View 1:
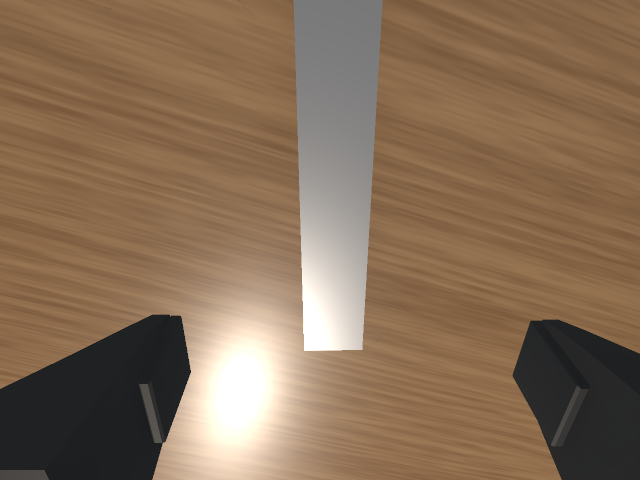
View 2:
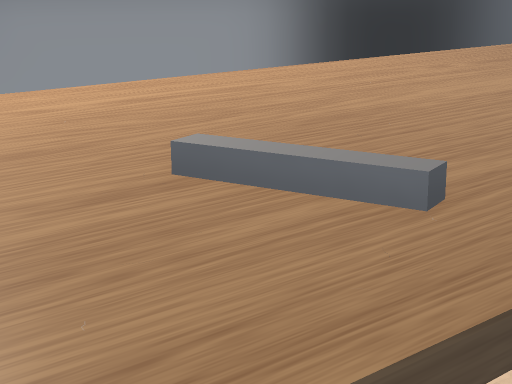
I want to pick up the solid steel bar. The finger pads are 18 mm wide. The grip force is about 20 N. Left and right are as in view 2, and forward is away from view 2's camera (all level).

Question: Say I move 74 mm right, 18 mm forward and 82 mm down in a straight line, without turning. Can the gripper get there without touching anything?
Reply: Yes.
